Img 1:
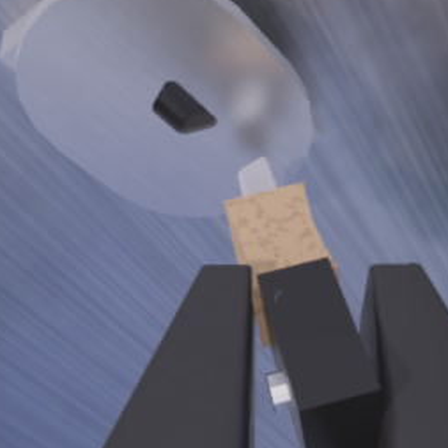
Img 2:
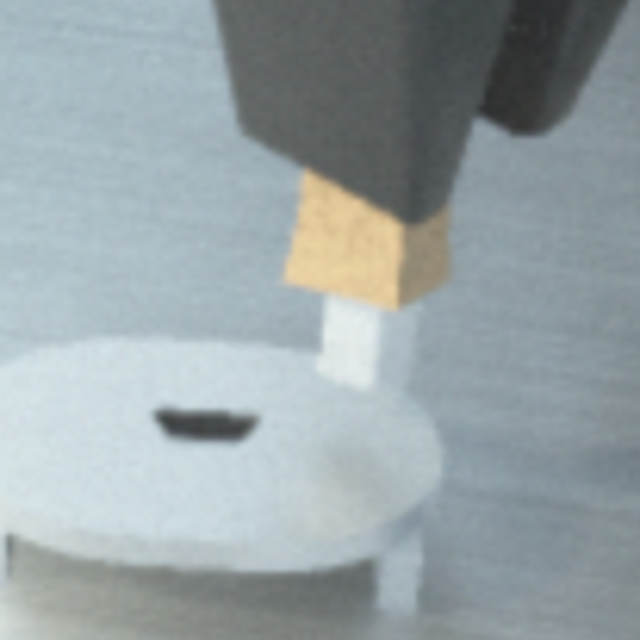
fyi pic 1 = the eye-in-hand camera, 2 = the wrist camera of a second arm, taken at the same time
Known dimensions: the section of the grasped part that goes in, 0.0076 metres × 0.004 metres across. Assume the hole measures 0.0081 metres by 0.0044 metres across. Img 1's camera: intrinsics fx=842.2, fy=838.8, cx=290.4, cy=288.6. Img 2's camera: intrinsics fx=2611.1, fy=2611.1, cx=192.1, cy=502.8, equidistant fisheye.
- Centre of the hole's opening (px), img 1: [181, 111]
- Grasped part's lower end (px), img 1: [255, 181]
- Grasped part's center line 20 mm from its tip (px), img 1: [292, 291]
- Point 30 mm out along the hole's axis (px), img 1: [184, 304]
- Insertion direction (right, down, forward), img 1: [-0.09, -0.78, 0.62]
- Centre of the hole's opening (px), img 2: [206, 427]
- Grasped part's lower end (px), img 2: [357, 377]
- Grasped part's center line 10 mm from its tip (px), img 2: [370, 258]
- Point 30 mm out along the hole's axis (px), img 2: [230, 83]
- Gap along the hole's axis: 4.3 mm
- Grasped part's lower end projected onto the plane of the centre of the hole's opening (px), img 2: [352, 423]
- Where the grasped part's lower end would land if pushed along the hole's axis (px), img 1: [252, 158]
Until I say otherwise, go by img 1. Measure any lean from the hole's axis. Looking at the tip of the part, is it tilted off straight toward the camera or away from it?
Away
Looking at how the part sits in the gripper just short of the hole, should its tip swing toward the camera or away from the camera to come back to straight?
Its tip should swing 5° toward the camera.
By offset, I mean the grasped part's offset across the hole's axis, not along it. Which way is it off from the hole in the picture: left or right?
Right
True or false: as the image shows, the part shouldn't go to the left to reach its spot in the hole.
False
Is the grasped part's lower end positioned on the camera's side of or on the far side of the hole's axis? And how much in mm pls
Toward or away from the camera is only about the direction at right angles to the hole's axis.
8.2 mm to the far side
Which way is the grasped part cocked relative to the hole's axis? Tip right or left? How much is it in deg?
8° left
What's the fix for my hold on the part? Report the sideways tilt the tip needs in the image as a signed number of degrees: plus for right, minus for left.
8°
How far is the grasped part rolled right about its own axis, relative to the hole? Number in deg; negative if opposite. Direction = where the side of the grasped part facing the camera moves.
31
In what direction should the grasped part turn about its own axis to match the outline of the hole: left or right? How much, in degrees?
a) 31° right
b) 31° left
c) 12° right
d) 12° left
b
